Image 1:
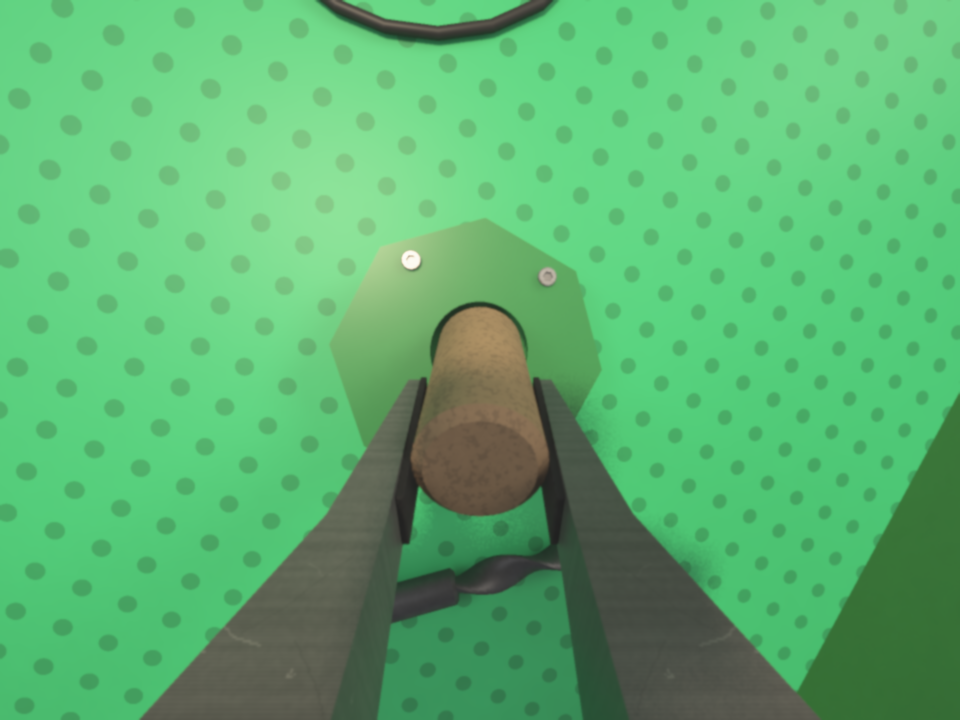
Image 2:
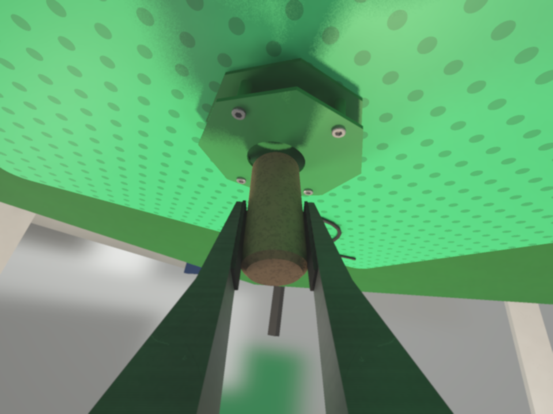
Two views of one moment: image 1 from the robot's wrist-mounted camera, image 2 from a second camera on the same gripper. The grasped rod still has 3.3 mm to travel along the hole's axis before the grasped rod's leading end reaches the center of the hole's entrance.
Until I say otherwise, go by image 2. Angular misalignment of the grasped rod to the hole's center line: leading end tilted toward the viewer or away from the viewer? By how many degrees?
19 degrees away

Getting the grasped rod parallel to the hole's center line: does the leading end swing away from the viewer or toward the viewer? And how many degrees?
19 degrees toward

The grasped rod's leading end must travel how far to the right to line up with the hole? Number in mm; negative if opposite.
-0.5

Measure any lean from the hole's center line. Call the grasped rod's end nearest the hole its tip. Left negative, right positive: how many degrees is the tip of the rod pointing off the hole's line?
-5°

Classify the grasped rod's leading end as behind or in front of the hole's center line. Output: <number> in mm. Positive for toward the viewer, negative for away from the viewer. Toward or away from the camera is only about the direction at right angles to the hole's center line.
-2.2

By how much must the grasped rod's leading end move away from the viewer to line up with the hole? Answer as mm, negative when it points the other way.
-2.2
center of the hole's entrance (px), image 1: (479, 351)
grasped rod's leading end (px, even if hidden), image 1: (480, 344)
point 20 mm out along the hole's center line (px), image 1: (489, 356)
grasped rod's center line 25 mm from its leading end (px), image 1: (480, 384)
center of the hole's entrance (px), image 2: (275, 161)
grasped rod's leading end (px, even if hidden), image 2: (275, 169)
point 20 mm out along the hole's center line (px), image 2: (270, 197)
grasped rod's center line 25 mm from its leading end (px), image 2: (275, 206)
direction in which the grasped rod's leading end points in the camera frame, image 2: [0.00, -0.73, 0.68]
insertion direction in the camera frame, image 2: [0.13, -0.90, 0.41]
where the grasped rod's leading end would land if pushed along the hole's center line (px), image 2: (276, 163)
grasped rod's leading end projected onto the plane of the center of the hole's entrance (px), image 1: (478, 343)

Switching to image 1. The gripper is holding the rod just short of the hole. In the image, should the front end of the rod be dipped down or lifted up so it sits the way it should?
down

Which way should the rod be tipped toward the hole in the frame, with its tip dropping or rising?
dropping
